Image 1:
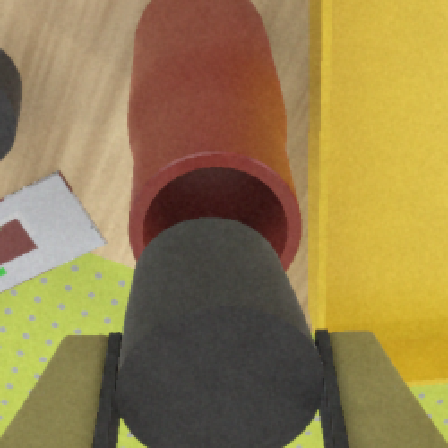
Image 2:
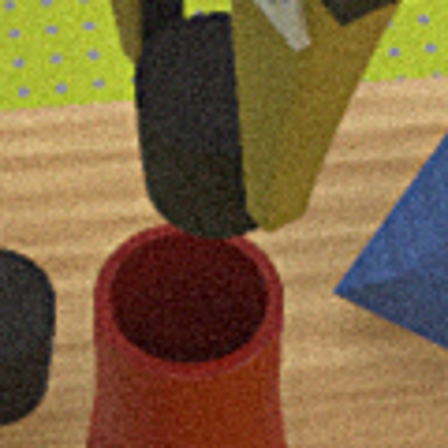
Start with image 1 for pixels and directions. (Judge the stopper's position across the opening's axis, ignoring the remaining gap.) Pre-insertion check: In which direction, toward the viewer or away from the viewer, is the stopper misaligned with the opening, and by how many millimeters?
Toward the viewer, 6.7 mm

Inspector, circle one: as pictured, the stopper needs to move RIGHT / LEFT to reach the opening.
Right

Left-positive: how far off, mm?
1.9 mm

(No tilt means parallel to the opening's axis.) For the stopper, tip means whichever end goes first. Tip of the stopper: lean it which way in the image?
Right
